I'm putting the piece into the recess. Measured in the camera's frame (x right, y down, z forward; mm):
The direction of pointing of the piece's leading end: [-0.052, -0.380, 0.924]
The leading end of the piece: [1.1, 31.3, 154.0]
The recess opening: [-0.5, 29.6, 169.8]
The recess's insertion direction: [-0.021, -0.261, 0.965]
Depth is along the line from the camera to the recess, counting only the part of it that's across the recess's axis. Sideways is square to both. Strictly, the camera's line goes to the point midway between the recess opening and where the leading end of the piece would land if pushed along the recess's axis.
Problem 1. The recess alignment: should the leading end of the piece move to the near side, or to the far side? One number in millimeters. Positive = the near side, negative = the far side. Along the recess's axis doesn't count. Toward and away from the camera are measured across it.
-2.4
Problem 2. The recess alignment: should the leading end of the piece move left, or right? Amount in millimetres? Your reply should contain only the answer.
1.4 mm left
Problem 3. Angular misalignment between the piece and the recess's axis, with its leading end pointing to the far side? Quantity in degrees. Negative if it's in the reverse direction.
-7
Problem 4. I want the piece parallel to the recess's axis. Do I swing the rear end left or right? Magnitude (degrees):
1° left
